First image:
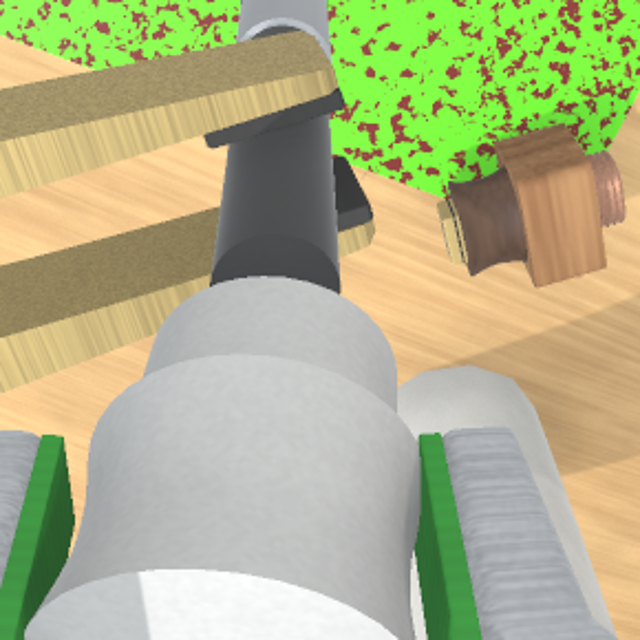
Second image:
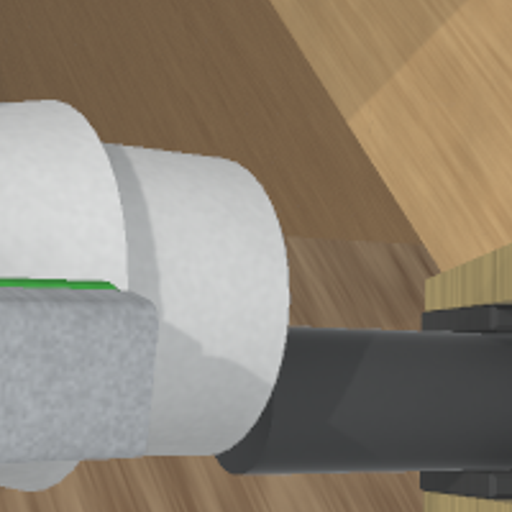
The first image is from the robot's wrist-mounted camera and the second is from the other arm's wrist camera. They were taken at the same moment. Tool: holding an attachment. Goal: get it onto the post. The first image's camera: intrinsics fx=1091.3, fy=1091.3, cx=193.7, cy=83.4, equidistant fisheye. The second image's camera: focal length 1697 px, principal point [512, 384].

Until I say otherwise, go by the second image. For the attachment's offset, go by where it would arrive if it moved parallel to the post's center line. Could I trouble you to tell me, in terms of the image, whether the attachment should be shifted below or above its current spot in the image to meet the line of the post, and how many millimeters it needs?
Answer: Below, 7 mm
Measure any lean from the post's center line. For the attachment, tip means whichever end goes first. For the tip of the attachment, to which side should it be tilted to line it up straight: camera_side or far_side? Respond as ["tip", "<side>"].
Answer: ["tip", "camera_side"]
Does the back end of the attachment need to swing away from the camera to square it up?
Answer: Yes
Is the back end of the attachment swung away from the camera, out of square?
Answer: No
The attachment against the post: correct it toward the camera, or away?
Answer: away
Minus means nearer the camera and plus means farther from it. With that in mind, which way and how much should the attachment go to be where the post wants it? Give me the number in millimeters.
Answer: +2 mm
